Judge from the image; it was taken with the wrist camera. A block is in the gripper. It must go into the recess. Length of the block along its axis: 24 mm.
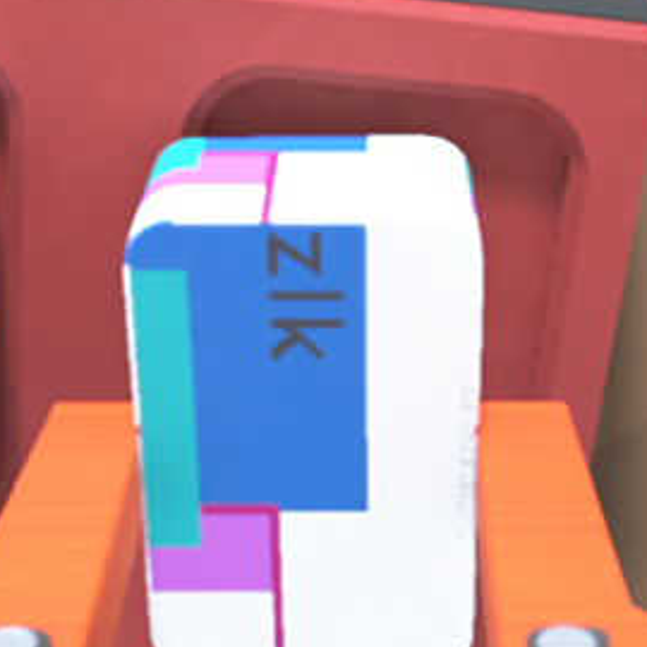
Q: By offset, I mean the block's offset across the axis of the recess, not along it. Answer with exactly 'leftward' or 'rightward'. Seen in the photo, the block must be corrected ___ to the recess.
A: rightward

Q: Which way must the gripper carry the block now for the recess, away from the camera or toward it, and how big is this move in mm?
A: Toward the camera, 1 mm.

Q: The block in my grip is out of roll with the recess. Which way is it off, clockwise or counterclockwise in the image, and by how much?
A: Counterclockwise, by 6°.

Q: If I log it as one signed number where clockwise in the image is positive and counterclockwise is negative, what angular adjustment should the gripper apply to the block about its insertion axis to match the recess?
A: 6°

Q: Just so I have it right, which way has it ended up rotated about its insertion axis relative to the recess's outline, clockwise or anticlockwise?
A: Anticlockwise
